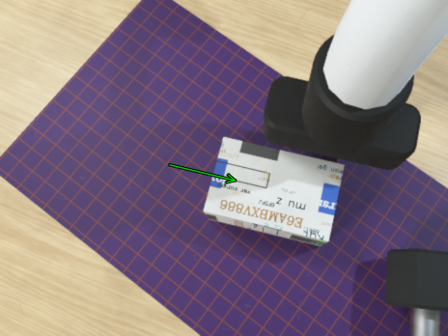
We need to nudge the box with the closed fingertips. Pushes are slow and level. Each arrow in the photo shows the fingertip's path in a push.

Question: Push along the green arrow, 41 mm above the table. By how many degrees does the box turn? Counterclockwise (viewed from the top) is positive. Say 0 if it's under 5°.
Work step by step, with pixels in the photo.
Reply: The push goes from (169, 164) to (234, 180).
In the photo, it goes mostly right.
The center of mass is at (273, 193). Projected to the push's height, it's at (274, 189).
The push's line passes through the center of mass.
Pushing right, through the center of mass, slides it with almost no turn.
Answer: 0
